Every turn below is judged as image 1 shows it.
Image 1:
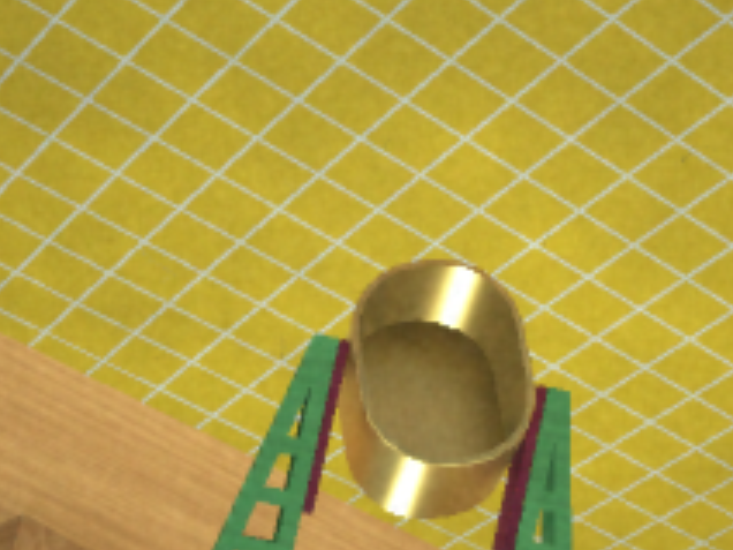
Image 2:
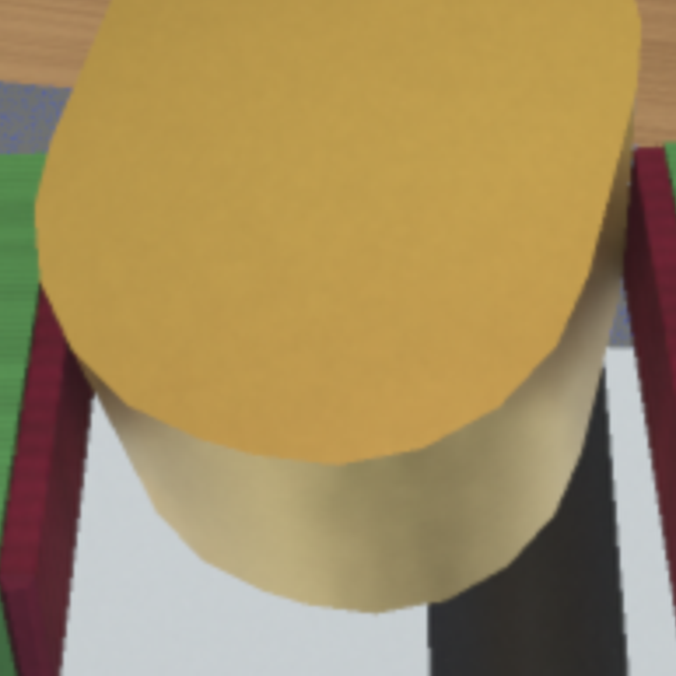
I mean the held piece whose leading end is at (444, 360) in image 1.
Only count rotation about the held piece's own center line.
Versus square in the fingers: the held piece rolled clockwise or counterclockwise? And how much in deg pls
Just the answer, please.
Counterclockwise, 18°
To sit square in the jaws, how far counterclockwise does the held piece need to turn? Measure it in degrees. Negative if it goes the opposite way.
-18
